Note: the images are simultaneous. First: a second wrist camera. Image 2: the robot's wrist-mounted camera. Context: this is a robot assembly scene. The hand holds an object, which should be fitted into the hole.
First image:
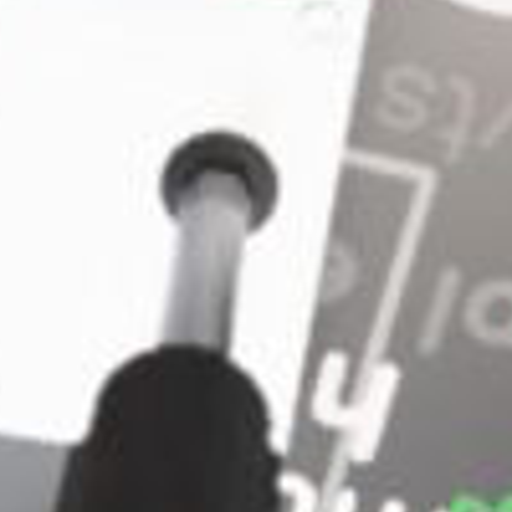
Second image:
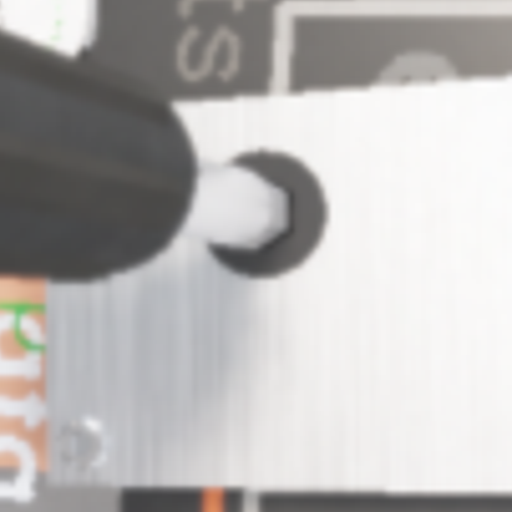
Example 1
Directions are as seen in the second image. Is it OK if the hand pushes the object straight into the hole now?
Yes. It's lined up and straight, so slide it straight in.

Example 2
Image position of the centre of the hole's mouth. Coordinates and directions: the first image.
(219, 189)

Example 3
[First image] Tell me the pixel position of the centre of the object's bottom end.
(217, 198)

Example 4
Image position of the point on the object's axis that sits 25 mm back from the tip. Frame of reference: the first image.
(203, 287)

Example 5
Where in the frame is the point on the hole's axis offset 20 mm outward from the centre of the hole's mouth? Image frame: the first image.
(208, 258)

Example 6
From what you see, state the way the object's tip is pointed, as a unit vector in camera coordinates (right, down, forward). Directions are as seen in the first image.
[0.07, -0.45, 0.89]

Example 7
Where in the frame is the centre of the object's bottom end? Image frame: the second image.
(256, 212)

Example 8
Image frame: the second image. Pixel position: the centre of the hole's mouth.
(261, 213)

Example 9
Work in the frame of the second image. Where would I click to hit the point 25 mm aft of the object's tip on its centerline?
(196, 198)

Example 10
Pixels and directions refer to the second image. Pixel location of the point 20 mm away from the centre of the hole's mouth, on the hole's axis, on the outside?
(215, 202)

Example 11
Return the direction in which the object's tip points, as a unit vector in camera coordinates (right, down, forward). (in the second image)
[0.44, 0.01, 0.90]

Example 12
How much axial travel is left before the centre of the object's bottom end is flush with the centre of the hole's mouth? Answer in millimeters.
2.7 mm

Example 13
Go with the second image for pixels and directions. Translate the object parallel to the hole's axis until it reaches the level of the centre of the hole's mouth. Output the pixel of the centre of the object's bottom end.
(262, 213)

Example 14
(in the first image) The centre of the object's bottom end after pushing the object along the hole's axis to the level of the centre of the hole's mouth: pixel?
(218, 189)
